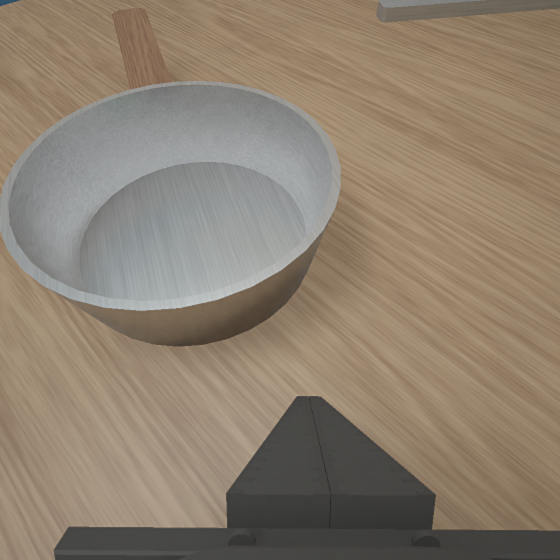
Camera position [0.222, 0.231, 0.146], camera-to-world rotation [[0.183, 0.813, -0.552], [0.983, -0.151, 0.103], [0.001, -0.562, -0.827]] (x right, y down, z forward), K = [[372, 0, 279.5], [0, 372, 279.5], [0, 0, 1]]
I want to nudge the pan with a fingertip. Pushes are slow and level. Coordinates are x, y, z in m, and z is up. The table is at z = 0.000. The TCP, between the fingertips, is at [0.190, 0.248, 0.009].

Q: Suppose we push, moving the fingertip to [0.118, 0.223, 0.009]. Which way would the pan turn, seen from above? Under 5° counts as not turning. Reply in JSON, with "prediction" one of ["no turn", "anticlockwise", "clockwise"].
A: {"prediction": "no turn"}

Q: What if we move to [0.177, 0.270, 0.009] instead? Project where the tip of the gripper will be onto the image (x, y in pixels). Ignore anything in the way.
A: [355, 369]

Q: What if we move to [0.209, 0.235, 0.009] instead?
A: [282, 482]
